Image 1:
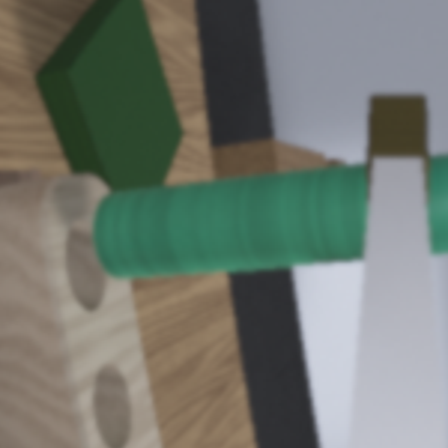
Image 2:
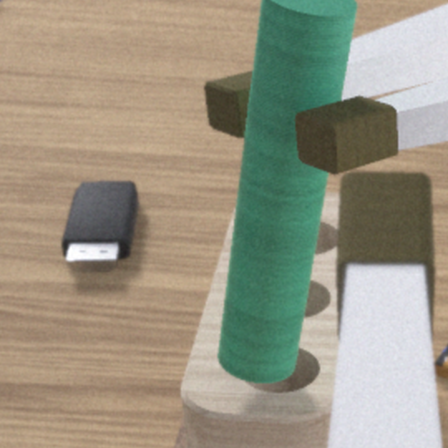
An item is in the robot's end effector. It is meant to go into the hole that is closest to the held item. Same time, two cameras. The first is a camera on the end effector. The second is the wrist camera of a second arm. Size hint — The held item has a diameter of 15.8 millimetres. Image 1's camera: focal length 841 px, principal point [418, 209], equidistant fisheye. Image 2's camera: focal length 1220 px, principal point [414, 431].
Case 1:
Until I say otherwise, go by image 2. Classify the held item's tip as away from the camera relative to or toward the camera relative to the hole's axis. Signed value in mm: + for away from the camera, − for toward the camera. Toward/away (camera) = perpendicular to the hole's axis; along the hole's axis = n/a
-3.6
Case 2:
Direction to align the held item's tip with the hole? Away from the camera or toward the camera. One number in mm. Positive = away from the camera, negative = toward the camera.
3.6
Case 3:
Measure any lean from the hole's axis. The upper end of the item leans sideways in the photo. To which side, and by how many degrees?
Right, 10°
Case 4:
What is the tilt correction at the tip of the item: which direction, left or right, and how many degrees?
Right, 10°
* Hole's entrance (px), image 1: [86, 265]
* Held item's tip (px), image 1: [117, 235]
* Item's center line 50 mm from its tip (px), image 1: [382, 210]
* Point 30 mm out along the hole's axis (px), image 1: [244, 244]
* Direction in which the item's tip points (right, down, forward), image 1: [-0.97, 0.09, 0.22]
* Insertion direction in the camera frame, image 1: [-0.99, 0.14, 0.05]
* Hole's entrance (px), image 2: [280, 368]
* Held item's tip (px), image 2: [256, 359]
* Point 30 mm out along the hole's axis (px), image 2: [274, 243]
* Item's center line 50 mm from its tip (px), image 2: [290, 132]
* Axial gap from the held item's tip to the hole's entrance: 5.2 mm
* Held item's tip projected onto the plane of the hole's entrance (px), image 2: [258, 380]
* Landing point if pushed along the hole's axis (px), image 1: [91, 239]
